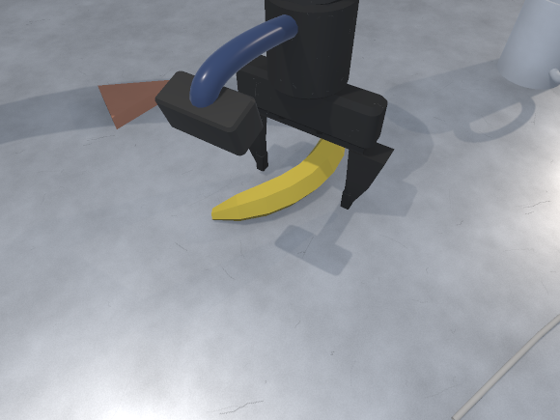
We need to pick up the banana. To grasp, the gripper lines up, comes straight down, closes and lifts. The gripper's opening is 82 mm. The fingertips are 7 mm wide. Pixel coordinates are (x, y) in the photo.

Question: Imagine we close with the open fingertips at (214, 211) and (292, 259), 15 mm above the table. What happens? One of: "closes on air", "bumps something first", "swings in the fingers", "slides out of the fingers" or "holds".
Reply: closes on air
